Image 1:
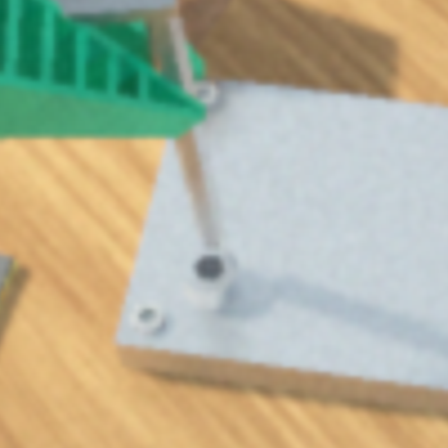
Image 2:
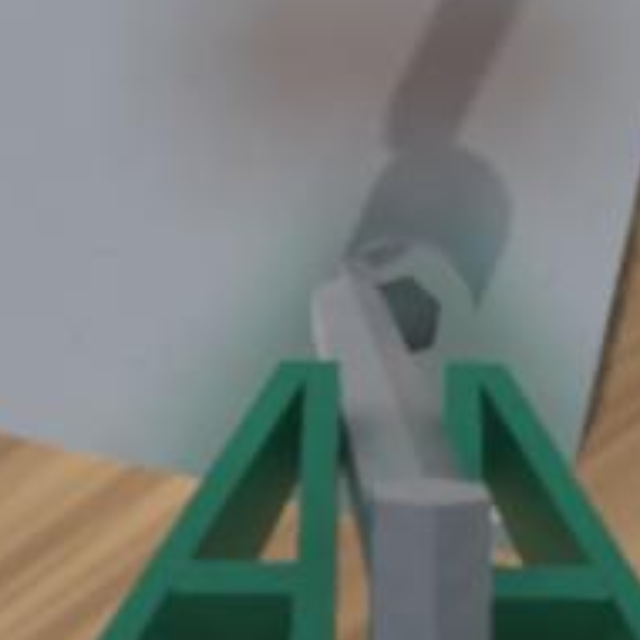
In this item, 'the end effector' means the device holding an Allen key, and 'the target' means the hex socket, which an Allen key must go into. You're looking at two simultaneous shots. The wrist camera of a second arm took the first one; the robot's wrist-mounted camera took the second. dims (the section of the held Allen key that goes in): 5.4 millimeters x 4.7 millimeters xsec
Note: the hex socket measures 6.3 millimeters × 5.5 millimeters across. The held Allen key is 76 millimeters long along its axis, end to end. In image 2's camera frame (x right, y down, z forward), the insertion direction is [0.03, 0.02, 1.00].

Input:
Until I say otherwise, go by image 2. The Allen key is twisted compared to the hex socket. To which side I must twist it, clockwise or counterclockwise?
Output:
Clockwise
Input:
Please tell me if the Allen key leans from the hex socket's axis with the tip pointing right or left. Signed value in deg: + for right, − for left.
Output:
-4
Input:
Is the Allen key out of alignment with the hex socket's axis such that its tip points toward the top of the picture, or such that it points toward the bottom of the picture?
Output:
up
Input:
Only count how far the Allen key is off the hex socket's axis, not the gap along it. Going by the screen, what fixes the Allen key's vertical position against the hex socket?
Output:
Bring it lower
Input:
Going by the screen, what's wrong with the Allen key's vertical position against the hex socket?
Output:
It's high
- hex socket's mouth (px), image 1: (209, 267)
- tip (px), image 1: (212, 237)
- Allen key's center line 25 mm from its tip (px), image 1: (196, 170)
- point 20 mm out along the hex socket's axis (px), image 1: (200, 210)
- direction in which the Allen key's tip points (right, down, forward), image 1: [0.05, 0.42, 0.91]
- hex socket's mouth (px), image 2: (400, 317)
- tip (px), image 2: (346, 309)
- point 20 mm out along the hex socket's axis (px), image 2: (400, 352)
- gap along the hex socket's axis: 4.6 mm
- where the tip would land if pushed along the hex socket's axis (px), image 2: (347, 302)
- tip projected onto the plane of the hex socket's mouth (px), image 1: (214, 250)
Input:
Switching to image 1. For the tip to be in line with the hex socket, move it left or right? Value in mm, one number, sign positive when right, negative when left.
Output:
-1.4
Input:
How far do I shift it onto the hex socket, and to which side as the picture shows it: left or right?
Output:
1.4 mm to the left
